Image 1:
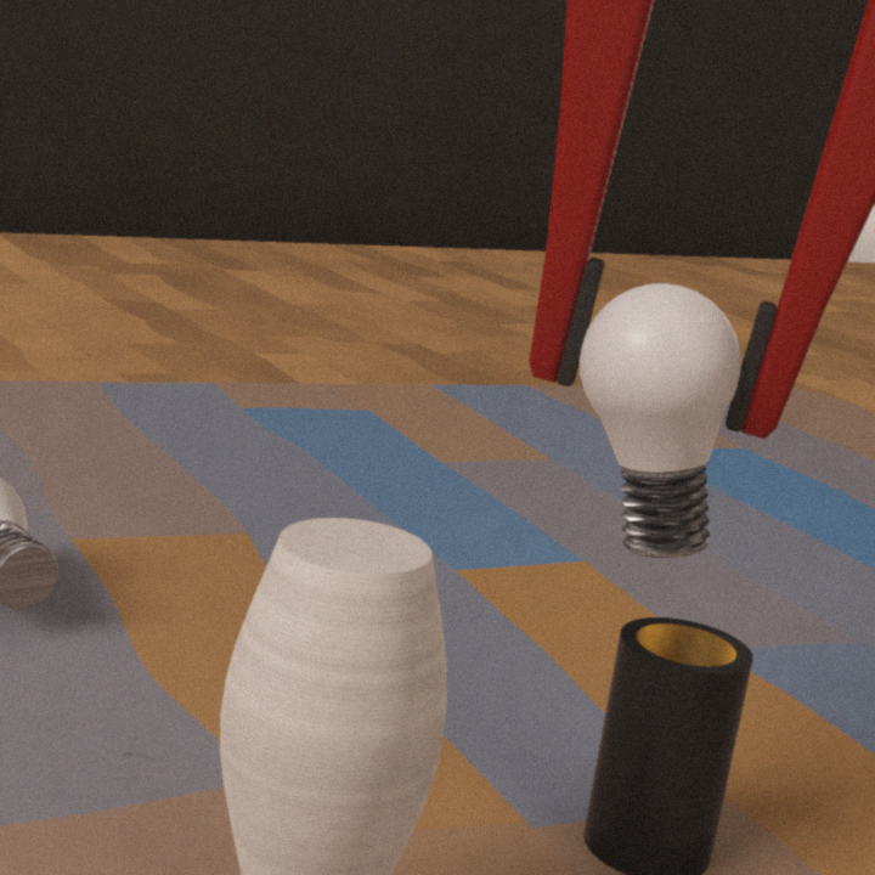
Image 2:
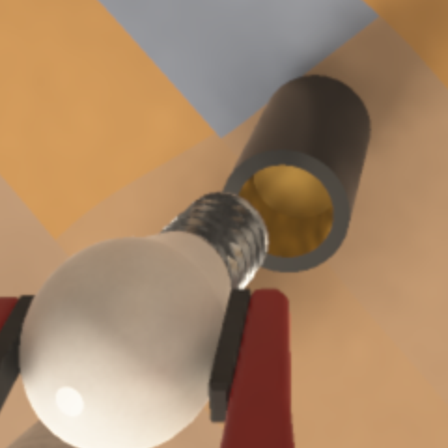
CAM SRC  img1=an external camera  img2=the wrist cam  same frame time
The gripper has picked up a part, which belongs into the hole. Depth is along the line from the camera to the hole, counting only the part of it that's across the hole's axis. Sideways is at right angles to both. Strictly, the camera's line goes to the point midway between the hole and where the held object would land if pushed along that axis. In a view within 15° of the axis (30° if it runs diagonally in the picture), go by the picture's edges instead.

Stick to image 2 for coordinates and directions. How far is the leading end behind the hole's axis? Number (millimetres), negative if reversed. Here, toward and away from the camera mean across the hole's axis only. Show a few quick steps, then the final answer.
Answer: Image 2: leading end at [227, 233], hole at [284, 211]
Image 1: leading end at [666, 545], hole at [686, 644]
Let g be the gap along the axis, d the offset away from image 2's camera, and s the offset to the right in image 2
s ≈ -5.9 mm
In image 2 it looks 5.0 mm out along the axis: 0.46 g + 0.89 d + 0.04 s = 5.0
In image 1 it looks 12.5 mm out along the axis: 0.93 g - 0.34 d - 0.14 s = 12.5
Solving: g = 12.4 mm, d = -0.5 mm
So: -0.5
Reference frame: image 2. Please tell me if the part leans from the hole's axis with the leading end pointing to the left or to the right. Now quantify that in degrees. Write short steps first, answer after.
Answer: Leading end at [227, 233]
30 mm back along its center line: [101, 367]
If it were straight, that would be at [160, 375]
The difference has a component of 57.9 px to the left
At about 9.99 px/mm, that's 57.9 / 9.99 = 5.8 mm
Its tail end leans asin(5.8 / 30) = 11° that way, so its leading end points to the right
So: Right, 11°
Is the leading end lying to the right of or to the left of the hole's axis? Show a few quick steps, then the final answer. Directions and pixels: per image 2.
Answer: Leading end at [227, 233], hole at [284, 211]
Gap along the axis ≈ 12.4 mm
Pushed straight in, it lands at [247, 191]
Its miss has a component of 42.5 px to the left
Scale that way ≈ 7.25 px/mm
Offset = 42.5 / 7.25 = 5.9 mm
So: Left
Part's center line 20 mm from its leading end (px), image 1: [661, 402]
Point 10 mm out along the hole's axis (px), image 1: [699, 576]
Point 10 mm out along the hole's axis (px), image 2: [271, 246]
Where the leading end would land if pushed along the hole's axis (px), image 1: [650, 629]
